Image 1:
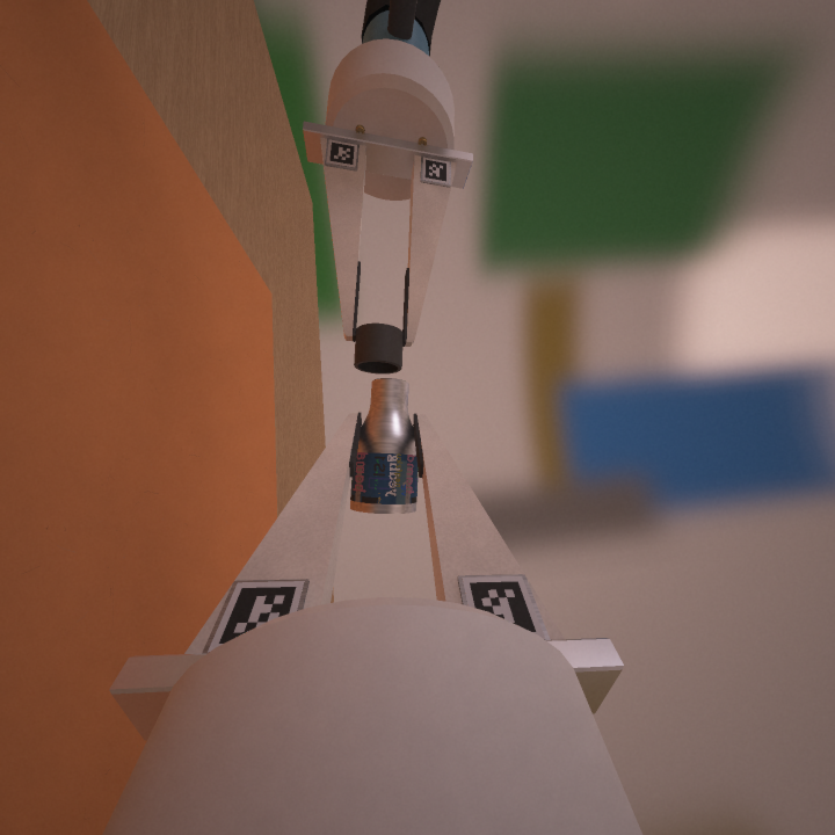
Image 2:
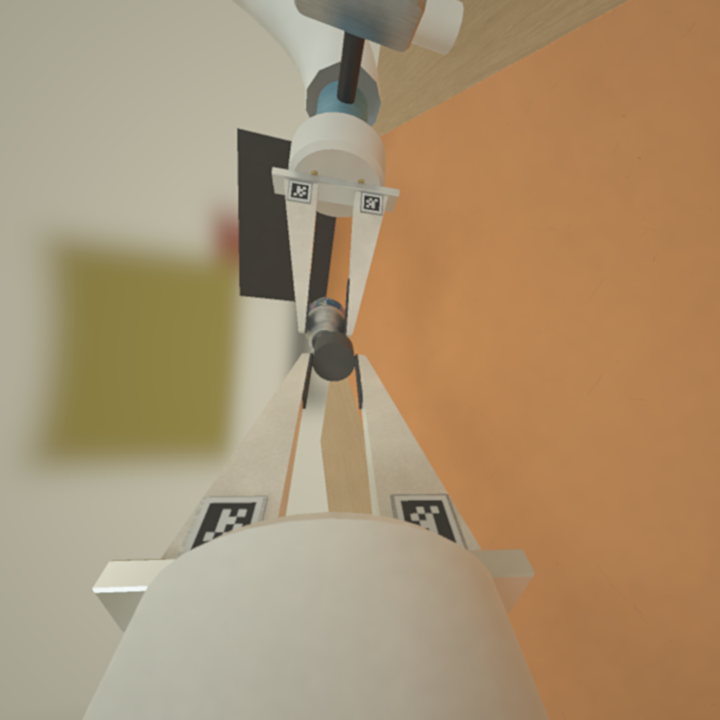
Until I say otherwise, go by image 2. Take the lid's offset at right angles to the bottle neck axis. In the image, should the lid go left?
Yes
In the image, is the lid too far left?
No
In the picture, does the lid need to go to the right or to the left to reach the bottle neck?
It needs to go to the left.
